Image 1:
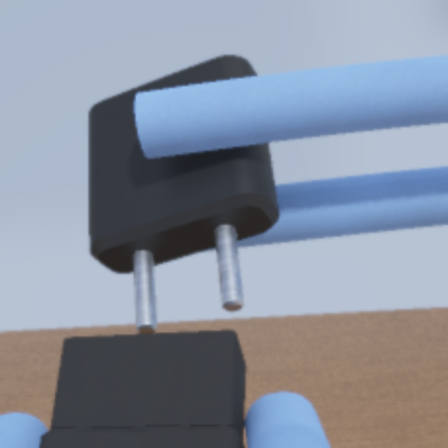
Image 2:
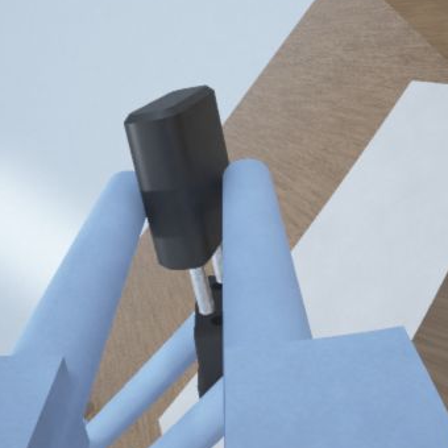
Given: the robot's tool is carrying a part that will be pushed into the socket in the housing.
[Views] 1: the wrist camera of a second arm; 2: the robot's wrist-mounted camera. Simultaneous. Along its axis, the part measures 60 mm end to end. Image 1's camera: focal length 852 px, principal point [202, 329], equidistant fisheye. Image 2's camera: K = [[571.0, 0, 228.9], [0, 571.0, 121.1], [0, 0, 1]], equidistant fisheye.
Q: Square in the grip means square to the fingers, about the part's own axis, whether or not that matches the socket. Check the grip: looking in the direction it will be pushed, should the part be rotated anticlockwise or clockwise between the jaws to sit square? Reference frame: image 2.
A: It should be rotated anticlockwise between the jaws.
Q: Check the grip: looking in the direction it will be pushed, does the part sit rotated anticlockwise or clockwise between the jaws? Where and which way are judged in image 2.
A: It sits rotated clockwise between the jaws.
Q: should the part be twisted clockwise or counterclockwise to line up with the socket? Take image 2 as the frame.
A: counterclockwise
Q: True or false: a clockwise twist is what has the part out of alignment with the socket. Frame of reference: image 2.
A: True
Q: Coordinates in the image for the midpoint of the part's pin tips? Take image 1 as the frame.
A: [189, 320]
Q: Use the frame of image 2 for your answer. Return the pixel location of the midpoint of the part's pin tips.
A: [216, 295]
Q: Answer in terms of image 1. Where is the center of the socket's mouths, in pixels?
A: [155, 351]
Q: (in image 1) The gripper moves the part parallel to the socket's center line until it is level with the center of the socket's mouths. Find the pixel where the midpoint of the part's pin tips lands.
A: [187, 350]
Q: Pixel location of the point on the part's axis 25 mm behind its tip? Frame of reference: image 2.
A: [198, 219]
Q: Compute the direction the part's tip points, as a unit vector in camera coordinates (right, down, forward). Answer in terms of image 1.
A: [0.08, 0.90, -0.44]
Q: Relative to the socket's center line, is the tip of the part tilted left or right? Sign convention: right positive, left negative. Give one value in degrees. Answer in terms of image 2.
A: +5
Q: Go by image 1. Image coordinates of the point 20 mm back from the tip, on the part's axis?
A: [182, 235]
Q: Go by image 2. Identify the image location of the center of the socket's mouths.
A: [218, 302]
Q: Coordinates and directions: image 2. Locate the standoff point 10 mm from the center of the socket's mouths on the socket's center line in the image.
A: [215, 276]
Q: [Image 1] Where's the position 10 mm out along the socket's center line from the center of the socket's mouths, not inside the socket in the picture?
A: [160, 308]
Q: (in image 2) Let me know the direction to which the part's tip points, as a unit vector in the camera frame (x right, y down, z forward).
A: [0.20, 0.96, 0.18]
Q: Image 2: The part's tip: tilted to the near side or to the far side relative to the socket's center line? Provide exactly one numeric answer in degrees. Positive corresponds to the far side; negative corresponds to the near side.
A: -7
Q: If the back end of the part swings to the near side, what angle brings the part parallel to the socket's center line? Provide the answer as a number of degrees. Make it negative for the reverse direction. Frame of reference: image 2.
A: +7
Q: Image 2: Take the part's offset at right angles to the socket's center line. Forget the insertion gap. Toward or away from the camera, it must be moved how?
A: Away from the camera
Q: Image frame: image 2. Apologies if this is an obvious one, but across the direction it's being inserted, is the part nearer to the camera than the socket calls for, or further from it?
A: nearer
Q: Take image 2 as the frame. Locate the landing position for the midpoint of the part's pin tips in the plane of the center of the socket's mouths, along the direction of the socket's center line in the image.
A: [218, 314]
